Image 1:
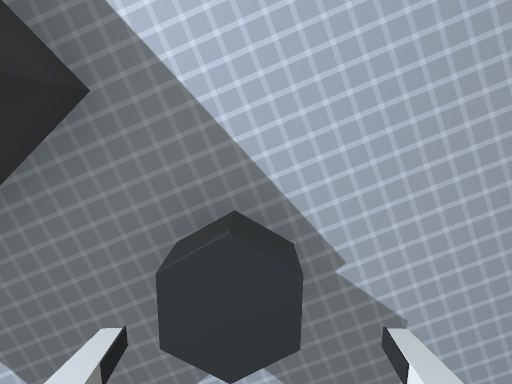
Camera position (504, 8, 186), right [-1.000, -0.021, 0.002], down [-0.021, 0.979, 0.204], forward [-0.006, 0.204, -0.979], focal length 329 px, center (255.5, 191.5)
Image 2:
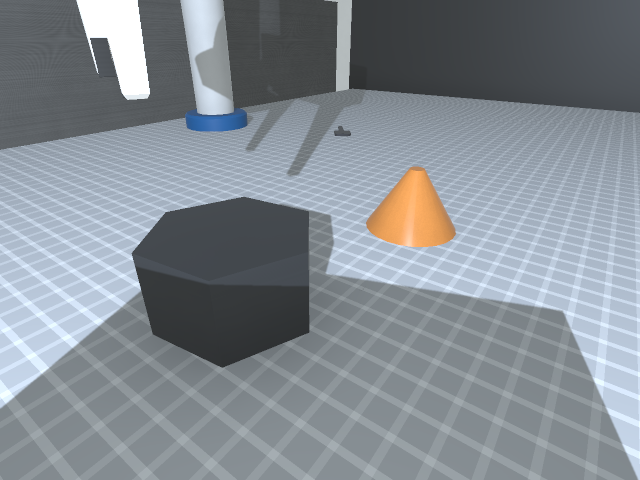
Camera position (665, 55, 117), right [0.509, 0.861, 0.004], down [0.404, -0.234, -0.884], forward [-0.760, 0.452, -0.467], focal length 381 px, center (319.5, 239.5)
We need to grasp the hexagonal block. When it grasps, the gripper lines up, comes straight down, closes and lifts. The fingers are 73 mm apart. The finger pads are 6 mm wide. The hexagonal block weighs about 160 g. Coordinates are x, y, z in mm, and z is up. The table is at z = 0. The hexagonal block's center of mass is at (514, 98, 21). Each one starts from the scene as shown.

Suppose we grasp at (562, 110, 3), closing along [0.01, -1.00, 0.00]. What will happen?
The fingers miss it, and close on air.

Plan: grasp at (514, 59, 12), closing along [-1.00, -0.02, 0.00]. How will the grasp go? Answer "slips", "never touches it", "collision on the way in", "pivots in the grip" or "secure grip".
slips
